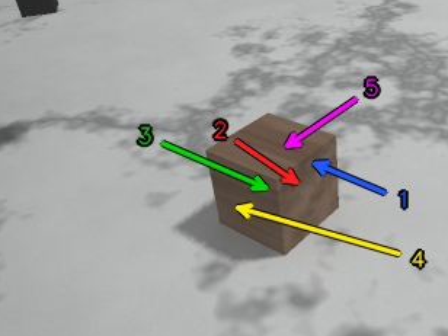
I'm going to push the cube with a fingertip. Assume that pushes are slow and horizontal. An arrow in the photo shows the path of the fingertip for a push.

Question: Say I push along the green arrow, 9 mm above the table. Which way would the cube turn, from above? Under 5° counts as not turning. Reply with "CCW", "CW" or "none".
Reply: none
